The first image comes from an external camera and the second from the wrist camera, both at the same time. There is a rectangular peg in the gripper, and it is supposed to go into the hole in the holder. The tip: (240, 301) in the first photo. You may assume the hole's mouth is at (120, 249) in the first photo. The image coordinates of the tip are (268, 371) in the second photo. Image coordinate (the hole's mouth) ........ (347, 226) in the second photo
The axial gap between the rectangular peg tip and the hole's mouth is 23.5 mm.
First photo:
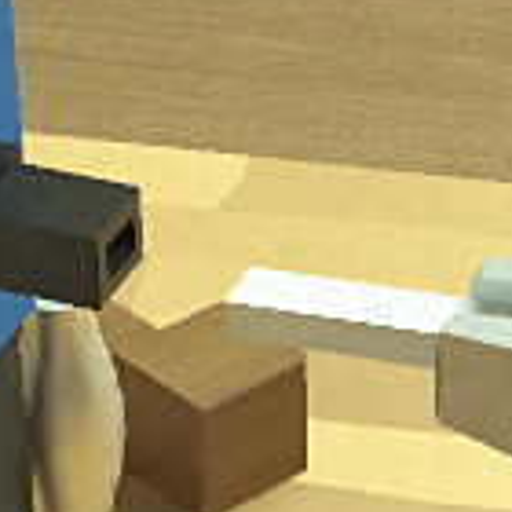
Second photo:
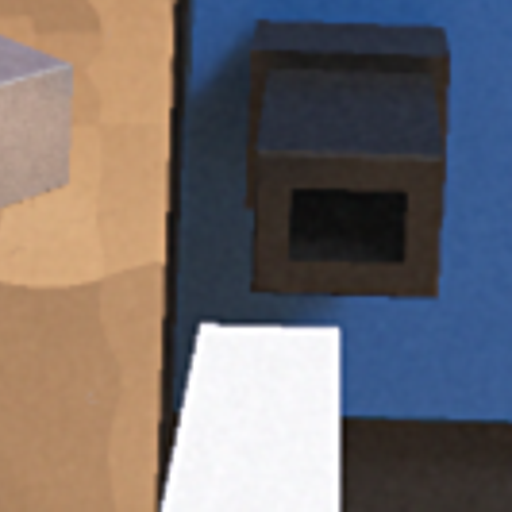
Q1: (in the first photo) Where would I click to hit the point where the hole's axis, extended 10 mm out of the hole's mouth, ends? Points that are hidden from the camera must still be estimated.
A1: (177, 261)
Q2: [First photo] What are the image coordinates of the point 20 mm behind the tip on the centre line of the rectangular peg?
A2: (357, 319)
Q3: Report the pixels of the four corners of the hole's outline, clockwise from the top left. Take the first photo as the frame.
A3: (133, 214), (135, 251), (107, 284), (105, 247)
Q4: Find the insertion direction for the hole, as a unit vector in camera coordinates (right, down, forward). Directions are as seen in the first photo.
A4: [-0.93, -0.24, 0.27]
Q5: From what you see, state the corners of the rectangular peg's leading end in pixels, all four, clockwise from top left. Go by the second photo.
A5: (201, 325), (339, 329), (336, 417), (197, 413)
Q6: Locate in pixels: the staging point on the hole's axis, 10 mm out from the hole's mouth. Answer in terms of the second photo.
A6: (347, 277)
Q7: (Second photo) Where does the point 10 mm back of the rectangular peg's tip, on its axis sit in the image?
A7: (261, 439)
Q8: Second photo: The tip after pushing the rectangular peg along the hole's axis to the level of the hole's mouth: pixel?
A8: (281, 234)
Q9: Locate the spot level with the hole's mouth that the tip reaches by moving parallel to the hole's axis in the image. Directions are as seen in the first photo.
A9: (105, 273)
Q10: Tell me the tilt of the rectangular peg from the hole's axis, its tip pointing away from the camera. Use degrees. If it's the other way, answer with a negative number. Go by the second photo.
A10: +4
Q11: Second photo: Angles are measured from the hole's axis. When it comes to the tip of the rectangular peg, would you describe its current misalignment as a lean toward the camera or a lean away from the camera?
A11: Away
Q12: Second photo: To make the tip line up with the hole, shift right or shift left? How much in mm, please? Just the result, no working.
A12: 6.1 mm right
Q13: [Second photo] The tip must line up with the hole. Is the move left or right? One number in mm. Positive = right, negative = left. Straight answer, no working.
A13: +6.1
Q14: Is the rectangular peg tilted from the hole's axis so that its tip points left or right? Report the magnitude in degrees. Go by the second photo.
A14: 0°
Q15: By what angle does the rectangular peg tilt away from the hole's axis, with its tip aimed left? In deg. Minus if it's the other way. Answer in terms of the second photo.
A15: 0
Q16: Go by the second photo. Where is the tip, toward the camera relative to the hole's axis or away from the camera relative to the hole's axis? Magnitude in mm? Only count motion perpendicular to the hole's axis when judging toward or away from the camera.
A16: 1.0 mm away
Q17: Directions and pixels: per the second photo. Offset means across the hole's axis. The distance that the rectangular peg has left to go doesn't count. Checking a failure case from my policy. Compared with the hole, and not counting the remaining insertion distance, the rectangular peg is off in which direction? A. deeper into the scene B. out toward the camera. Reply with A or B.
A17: A
